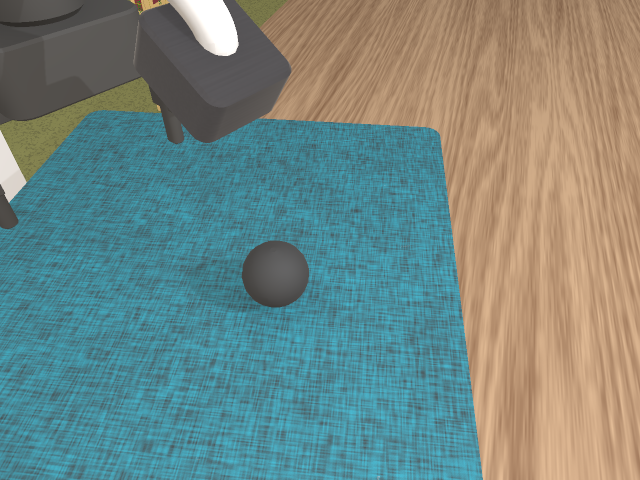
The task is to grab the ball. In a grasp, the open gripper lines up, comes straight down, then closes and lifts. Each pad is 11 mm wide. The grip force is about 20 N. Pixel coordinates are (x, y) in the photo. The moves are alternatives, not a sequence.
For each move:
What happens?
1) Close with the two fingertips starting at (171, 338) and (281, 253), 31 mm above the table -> A finger hits the ball on the way in.
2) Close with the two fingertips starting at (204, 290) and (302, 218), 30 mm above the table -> A finger catches its edge, and pushes it aside.
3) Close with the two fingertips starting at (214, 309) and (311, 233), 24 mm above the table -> It's held firmly, and lifts cleanly.
